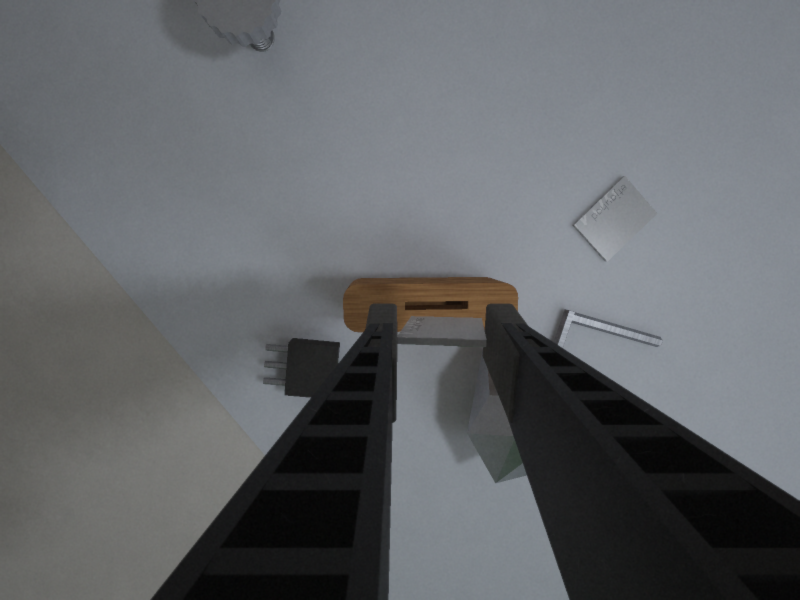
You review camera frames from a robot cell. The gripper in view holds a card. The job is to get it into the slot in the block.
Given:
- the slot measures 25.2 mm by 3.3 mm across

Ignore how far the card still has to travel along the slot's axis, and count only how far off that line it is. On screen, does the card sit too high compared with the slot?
No
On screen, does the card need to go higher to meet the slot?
Yes
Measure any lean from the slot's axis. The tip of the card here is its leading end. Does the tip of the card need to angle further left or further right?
Further left
